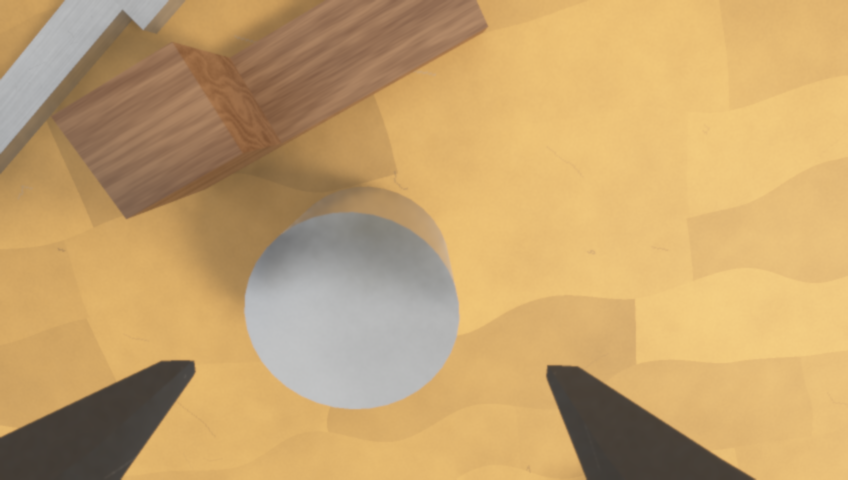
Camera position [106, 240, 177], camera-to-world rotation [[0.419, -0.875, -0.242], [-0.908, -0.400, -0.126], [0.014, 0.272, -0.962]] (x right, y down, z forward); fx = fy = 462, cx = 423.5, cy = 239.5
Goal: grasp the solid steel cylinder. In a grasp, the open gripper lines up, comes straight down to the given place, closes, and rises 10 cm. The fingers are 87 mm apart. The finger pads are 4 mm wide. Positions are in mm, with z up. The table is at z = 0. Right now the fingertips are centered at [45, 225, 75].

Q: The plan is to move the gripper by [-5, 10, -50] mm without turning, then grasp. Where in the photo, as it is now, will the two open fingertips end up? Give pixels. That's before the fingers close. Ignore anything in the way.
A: [229, 290] and [477, 294]

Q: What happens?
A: It's held firmly, and lifts cleanly.

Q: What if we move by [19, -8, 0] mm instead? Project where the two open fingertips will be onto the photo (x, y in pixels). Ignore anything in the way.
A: [252, 314] and [614, 320]

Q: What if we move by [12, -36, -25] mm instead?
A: [361, 333] and [648, 337]

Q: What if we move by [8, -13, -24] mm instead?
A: [282, 315] and [575, 320]

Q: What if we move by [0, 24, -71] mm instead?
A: [219, 245] and [443, 249]

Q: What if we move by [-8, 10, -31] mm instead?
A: [203, 321] and [480, 325]

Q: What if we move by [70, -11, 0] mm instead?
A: [343, 118] and [747, 128]
